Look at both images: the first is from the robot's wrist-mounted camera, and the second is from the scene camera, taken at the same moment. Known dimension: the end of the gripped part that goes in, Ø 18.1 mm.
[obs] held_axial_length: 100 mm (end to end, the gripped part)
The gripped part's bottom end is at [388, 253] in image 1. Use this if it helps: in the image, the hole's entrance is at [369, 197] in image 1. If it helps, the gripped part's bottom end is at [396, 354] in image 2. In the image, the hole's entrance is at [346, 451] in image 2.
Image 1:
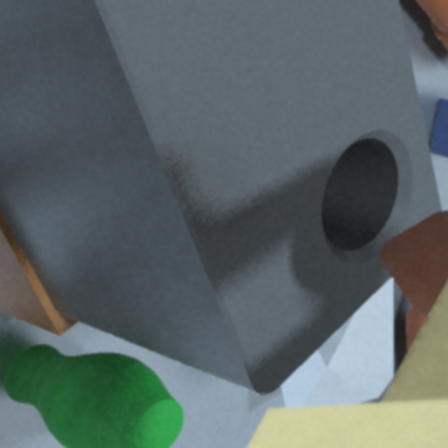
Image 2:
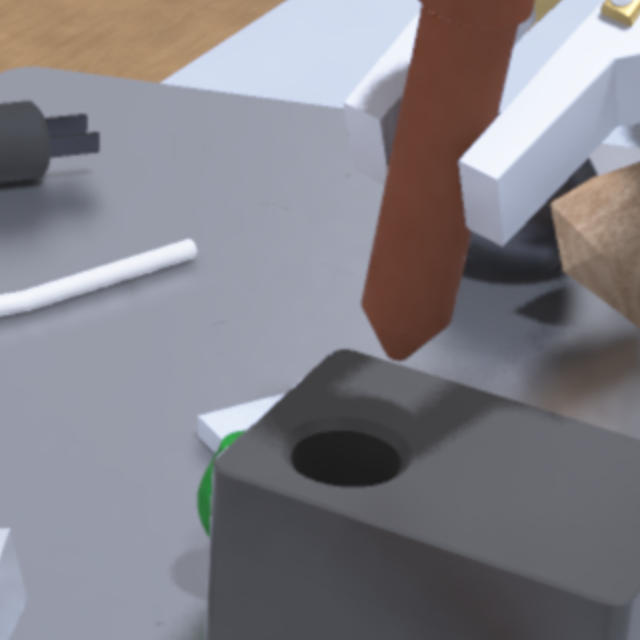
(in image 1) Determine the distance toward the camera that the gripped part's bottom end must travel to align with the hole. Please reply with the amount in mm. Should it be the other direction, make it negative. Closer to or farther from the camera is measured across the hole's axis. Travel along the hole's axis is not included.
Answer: -11.7
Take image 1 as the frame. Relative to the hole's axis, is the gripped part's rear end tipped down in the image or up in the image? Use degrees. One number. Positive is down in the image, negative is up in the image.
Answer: -5.0
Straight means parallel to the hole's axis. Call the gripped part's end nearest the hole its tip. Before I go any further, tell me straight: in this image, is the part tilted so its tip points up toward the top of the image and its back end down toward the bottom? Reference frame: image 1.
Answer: No
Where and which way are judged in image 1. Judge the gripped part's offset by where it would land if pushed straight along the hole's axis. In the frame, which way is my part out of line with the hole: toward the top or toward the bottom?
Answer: bottom
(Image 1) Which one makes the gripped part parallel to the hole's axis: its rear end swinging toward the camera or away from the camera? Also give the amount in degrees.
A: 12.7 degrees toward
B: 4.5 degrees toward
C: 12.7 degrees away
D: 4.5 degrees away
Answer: D
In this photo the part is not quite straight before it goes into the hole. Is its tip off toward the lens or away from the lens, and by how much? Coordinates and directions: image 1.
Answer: Away from the lens, 4.5°
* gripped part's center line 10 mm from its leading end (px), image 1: [435, 262]
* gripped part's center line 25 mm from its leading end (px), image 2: [419, 248]
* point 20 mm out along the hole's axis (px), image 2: [353, 363]
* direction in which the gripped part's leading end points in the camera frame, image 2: [-0.16, 0.82, 0.55]
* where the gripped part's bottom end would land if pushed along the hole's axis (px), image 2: [390, 423]
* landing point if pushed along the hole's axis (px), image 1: [316, 229]
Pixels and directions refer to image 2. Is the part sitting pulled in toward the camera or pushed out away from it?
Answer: Pushed out away from the camera, 11.9 mm.
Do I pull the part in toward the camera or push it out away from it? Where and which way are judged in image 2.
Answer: Pull it in toward the camera, 11.9 mm.
